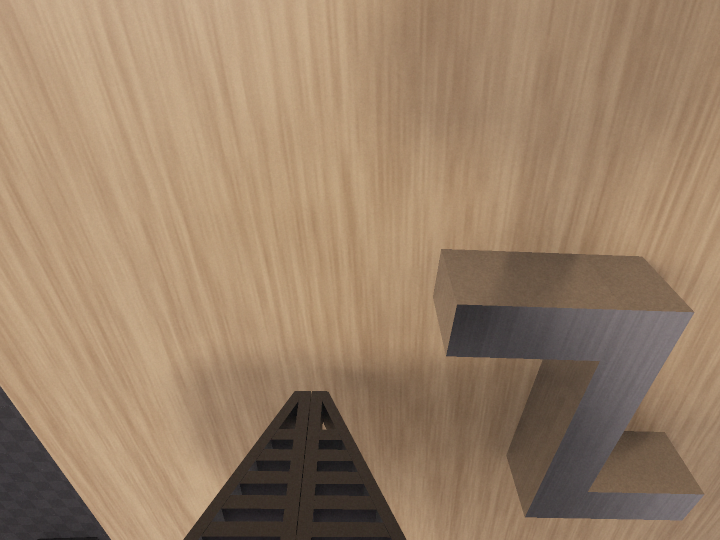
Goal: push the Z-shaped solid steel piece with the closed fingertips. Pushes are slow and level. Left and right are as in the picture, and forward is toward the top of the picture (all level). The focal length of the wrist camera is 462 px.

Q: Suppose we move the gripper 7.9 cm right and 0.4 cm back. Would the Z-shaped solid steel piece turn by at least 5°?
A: No

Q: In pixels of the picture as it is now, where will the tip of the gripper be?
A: [603, 410]

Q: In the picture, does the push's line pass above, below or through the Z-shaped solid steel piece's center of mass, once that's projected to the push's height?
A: Through it
